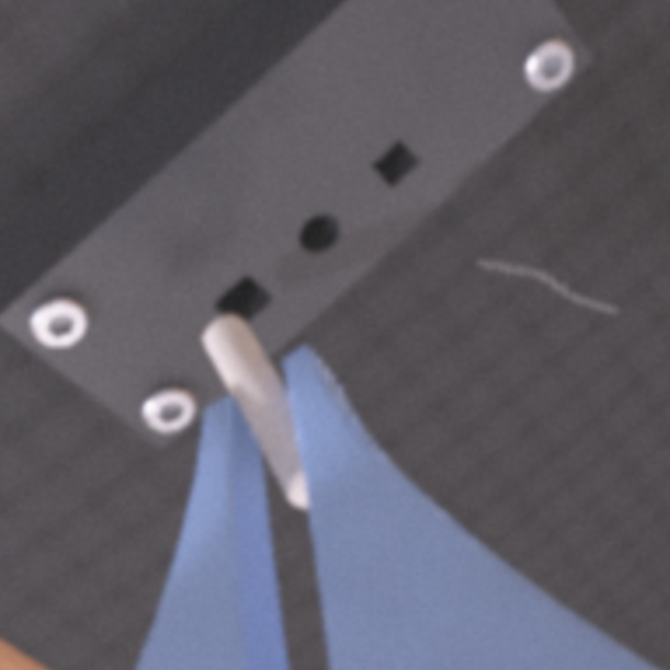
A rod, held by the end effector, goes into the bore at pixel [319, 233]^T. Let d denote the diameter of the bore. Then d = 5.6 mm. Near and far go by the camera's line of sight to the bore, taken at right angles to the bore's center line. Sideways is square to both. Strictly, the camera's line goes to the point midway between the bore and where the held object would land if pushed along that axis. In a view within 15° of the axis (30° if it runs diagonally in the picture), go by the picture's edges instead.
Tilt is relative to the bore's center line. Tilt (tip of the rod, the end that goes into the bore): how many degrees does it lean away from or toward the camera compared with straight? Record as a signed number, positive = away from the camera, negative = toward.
3°

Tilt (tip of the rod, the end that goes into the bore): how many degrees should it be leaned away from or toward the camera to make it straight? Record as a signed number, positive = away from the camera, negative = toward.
-3°

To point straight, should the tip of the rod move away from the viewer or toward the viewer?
toward

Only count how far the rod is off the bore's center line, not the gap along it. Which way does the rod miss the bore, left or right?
left

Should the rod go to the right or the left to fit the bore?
It should go to the right.
